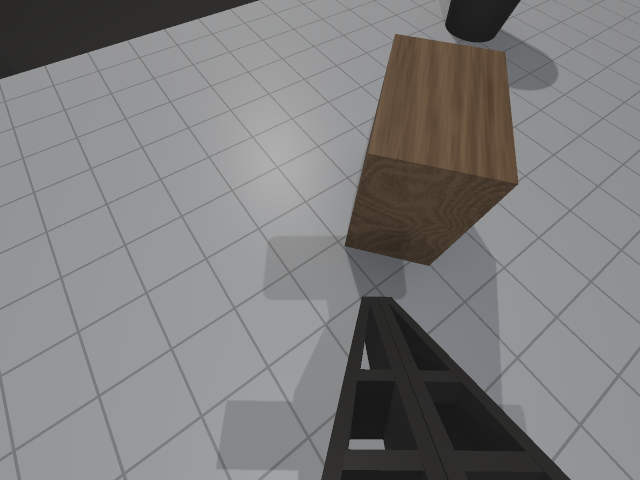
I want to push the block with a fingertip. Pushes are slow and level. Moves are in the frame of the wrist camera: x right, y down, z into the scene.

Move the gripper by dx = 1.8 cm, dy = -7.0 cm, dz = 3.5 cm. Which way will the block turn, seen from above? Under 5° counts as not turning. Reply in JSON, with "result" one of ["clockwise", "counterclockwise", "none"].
{"result": "clockwise"}

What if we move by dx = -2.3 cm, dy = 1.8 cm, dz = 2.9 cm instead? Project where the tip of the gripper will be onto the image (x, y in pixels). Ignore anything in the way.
[298, 340]

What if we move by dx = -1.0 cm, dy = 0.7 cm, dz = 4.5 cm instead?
[330, 301]

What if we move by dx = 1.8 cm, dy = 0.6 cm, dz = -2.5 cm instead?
[499, 388]
